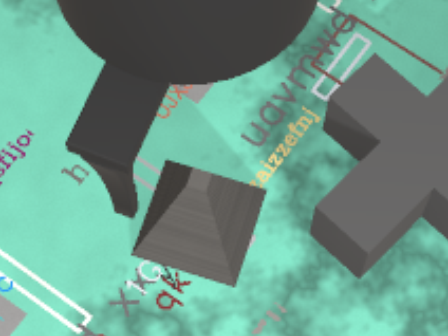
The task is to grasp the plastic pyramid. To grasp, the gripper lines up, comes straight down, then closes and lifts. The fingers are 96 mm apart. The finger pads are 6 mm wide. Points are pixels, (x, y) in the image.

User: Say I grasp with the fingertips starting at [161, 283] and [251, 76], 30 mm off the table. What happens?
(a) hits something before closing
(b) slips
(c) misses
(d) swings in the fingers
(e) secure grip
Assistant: e
